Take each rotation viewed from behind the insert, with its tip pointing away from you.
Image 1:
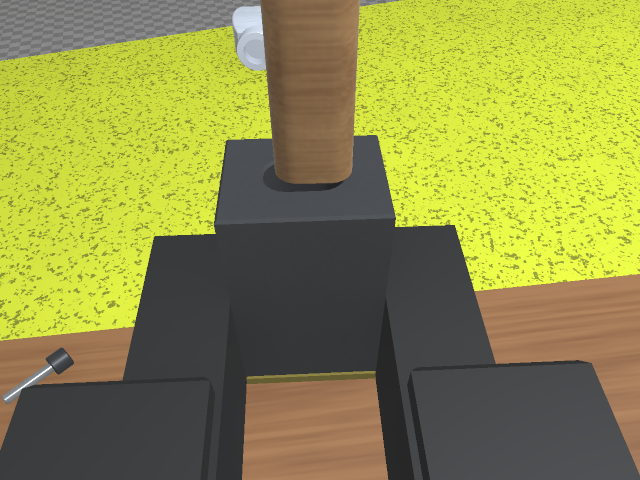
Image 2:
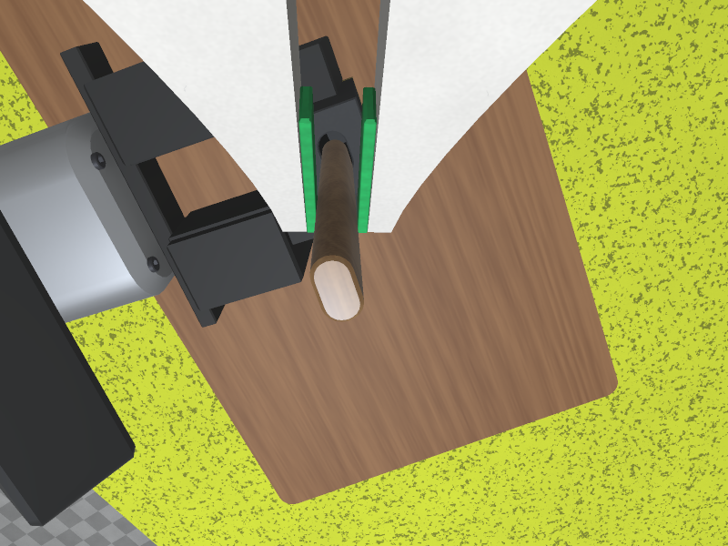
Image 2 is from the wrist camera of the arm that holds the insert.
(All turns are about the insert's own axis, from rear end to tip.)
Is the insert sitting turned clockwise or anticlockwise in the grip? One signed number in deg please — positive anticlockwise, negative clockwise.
18

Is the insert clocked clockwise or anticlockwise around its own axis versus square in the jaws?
Anticlockwise

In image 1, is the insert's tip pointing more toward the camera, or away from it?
Away
